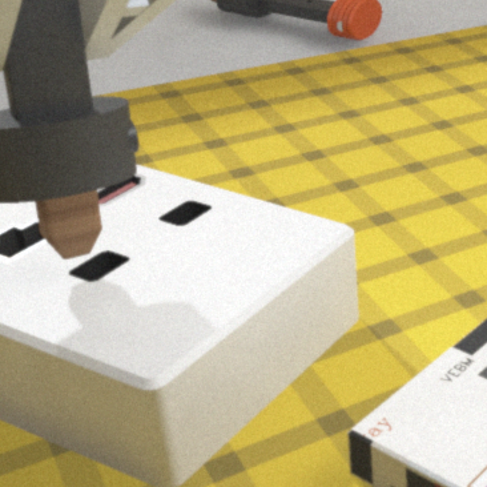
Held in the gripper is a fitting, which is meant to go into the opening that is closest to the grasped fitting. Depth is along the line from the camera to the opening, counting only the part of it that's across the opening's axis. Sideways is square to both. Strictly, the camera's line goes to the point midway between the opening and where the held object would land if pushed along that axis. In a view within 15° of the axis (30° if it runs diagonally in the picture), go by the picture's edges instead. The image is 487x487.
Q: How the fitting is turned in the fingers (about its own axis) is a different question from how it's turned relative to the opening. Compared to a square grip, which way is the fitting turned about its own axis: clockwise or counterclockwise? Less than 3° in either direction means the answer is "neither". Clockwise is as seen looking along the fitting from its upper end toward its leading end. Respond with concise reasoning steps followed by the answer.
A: Across its leading end, its midline runs from [61, 256] to [88, 250]
Square in the fingers, that would run from [61, 256] to [88, 250]
So it's rolled about 0°
Answer: neither
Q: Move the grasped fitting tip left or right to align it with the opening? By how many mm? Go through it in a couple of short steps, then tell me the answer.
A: Leading end at [75, 253], opening at [99, 265]
Gap along the axis ≈ 4.1 mm
Pushed straight in, it lands at [79, 272]
Its miss has a component of 21.5 px left
Scale that way ≈ 6.02 px/mm
Offset = 21.5 / 6.02 = 3.6 mm
Answer: right, 3.6 mm
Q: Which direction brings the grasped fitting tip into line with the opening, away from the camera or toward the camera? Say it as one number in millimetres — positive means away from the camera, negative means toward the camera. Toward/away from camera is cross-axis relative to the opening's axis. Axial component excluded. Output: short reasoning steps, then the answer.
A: Leading end at [75, 253], opening at [99, 265]
Gap along the axis ≈ 4.1 mm
Pushed straight in, it lands at [79, 272]
Its miss has a component of 2.3 px toward the camera
Scale that way ≈ 2.78 px/mm
Offset = 2.3 / 2.78 = 0.8 mm
Answer: 0.8
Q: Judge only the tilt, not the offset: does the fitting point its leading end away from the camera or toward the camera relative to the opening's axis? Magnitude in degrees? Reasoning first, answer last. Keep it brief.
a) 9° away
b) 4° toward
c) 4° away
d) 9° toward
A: If it were straight, the fitting would be seen about 60° from end-on
It's seen about 64° from end-on
Its upper end leans 64 - 60 = 4° away from the camera, so its leading end points toward the camera
Answer: b
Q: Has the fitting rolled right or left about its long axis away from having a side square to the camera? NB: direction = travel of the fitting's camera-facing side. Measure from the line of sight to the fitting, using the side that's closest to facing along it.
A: right
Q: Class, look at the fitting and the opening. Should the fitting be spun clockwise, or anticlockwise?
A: anticlockwise
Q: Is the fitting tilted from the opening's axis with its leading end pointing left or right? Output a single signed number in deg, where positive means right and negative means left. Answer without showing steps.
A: -2
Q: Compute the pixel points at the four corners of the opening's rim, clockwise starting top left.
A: [64, 273], [105, 248], [133, 258], [93, 283]
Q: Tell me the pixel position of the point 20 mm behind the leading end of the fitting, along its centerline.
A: [58, 150]
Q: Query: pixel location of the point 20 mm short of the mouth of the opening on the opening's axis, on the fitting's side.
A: [80, 169]
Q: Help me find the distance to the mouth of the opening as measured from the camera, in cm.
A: 19.9 cm
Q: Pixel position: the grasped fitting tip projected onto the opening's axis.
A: [95, 247]
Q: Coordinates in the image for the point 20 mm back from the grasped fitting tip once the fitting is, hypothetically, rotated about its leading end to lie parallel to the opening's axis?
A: [54, 154]
